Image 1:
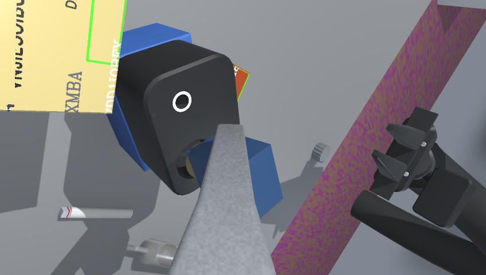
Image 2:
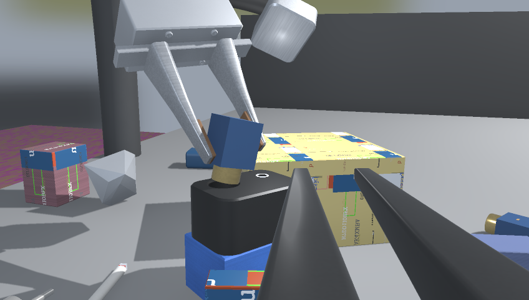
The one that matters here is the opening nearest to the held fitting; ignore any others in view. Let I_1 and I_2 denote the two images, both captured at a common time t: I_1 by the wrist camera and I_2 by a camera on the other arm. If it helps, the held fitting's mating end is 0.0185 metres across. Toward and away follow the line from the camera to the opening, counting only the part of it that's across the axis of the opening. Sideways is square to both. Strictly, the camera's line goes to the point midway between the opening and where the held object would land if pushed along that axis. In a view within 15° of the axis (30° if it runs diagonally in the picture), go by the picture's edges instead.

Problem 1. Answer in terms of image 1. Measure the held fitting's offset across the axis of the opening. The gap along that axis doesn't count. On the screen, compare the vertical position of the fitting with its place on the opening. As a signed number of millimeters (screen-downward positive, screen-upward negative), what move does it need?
+1.6 mm
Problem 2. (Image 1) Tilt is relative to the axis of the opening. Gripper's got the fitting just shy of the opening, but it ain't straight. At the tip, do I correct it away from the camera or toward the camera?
Toward
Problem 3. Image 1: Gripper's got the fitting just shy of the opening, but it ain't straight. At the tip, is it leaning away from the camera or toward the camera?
Away
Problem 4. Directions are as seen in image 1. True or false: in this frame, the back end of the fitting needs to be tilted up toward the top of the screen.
False
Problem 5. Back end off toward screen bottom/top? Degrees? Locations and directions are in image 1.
Toward screen top, 7.3°
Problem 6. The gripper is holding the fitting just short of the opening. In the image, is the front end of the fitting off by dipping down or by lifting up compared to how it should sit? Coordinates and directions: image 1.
down
